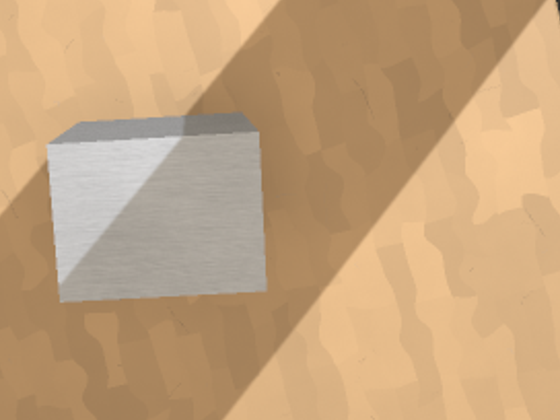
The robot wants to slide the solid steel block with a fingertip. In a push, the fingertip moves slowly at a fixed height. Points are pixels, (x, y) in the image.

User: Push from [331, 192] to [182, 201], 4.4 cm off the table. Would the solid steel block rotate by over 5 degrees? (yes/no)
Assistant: no
